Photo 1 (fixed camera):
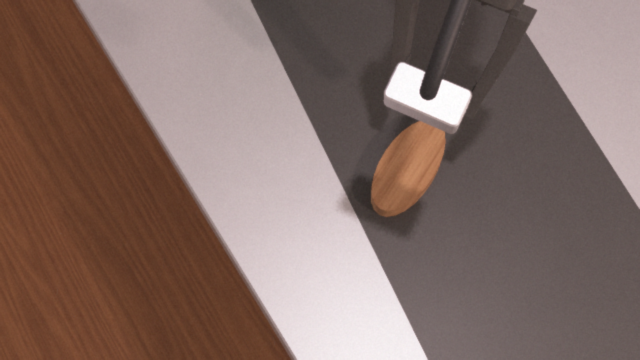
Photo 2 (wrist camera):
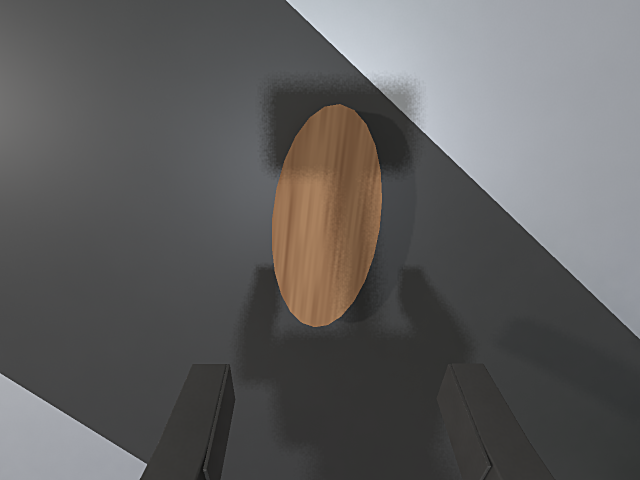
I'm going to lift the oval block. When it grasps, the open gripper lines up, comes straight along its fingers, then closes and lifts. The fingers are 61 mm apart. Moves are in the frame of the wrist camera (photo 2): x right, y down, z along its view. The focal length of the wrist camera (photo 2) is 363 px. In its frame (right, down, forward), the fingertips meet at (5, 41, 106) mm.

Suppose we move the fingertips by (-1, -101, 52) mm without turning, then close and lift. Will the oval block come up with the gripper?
No.

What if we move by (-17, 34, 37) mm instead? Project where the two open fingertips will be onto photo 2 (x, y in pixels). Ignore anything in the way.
(212, 432) and (367, 430)

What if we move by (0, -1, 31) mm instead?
(252, 348) and (414, 348)

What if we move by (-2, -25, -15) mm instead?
(210, 303) and (454, 304)
